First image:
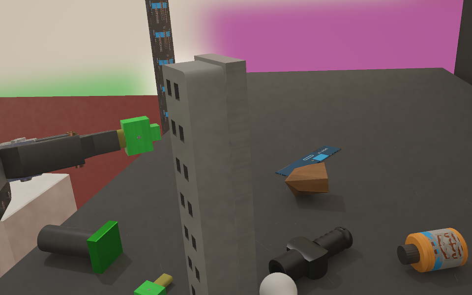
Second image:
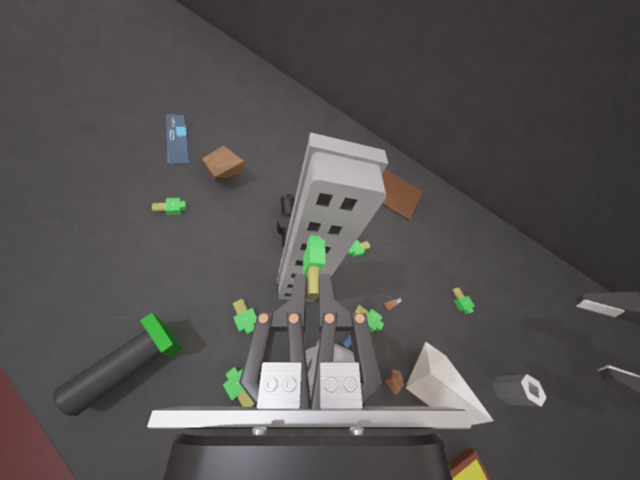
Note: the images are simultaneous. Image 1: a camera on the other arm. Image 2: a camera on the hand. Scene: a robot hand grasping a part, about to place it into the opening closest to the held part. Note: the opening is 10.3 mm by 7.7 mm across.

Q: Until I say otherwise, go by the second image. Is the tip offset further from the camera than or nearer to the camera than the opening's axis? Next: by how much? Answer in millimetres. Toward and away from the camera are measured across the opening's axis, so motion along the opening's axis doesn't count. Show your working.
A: The second image: tip at [313, 239], opening at [313, 227]
The first image: tip at [158, 131], opening at [173, 128]
Let g be the gap along the axis, d the offset away from the second image's camera, and s the offset to the right in the second image
s ≈ 0.2 mm
In the second image it looks 8.4 mm out along the axis: 0.8 g + 0.6 d = 8.4
In the first image it looks 0.2 mm across the axis (down is positive): 1.0 d + 0.09 s = 0.2
Solving: g = 10.4 mm, d = 0.2 mm
So: 0.2 mm further

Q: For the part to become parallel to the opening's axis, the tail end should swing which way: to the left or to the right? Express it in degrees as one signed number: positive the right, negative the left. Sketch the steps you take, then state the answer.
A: Tip at [313, 239]
30 mm back along its center line: [312, 282]
If it were straight, that would be at [313, 282]
The difference has a component of 0.1 px to the left
At about 1.7 px/mm, that's 0.1 / 1.7 = 0.1 mm
Its tail end leans asin(0.1 / 30) = 0° that way
So: 0

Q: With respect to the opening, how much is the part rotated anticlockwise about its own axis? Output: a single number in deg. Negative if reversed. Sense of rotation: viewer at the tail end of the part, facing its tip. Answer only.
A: 0

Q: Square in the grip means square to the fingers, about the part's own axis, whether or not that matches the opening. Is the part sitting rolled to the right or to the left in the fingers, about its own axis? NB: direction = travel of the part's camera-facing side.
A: right

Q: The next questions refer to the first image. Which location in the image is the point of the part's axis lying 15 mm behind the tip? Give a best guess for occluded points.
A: [136, 135]

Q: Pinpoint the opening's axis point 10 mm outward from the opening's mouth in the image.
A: [159, 130]

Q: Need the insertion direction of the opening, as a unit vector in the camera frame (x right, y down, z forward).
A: [0.89, -0.21, 0.41]

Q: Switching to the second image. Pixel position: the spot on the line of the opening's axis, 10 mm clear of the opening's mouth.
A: [313, 239]

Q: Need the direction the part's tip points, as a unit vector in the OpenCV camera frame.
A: [0.00, -0.83, 0.56]

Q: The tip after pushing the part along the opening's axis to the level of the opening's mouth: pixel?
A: [314, 227]

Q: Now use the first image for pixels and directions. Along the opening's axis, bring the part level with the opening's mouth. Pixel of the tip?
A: [173, 128]

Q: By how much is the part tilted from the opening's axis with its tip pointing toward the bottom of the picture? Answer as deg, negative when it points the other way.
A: 0
